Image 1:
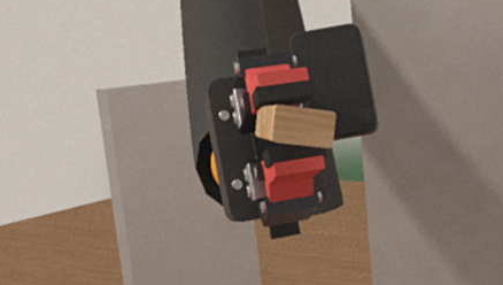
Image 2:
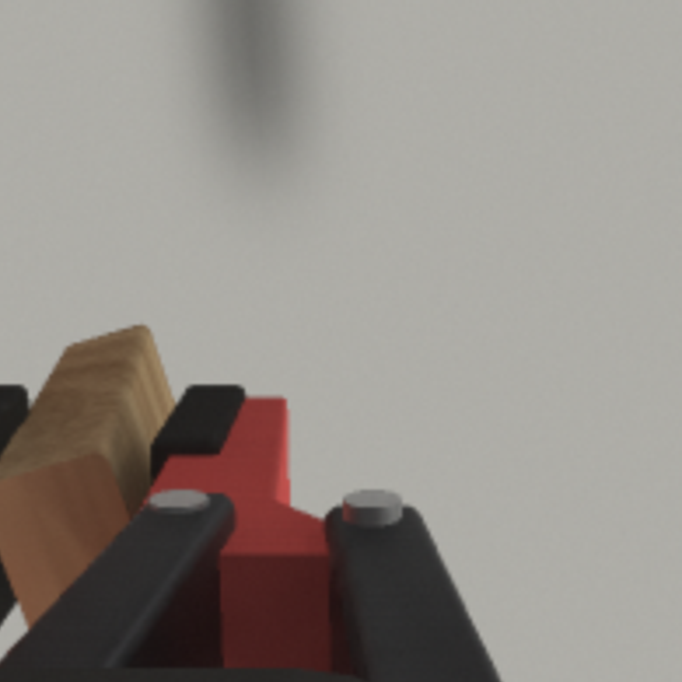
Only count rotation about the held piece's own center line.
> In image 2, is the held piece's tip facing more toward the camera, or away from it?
Away
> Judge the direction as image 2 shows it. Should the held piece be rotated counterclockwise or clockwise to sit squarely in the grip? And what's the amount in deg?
Clockwise, 16 degrees
